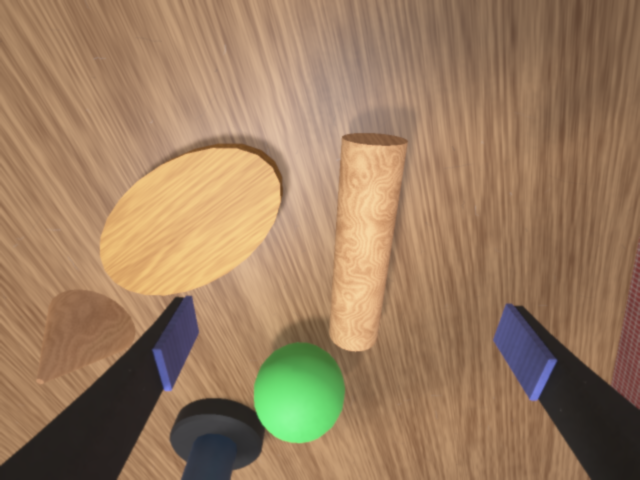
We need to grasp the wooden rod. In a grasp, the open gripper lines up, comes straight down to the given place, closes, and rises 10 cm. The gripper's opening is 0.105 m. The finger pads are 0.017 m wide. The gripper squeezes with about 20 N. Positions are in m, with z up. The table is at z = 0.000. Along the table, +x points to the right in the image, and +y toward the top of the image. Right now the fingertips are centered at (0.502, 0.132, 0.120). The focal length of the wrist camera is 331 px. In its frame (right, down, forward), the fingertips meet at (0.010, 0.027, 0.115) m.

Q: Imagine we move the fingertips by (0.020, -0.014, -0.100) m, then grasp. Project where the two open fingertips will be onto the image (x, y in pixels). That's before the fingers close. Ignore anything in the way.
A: (285, 226) and (451, 231)

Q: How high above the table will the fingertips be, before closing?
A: 0.020 m

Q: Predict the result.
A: It's held firmly, and lifts cleanly.

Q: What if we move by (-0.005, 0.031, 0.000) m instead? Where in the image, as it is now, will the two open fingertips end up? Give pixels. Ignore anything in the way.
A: (161, 234) and (506, 243)

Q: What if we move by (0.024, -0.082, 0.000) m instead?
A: (279, 453) and (507, 459)

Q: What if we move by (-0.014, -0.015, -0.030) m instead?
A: (194, 296) and (428, 302)

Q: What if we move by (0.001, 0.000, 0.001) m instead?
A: (199, 315) and (503, 323)

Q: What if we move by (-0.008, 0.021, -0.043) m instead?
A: (204, 209) and (447, 215)

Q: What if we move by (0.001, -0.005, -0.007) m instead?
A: (207, 313) and (489, 320)

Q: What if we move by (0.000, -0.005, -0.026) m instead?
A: (219, 282) and (467, 289)
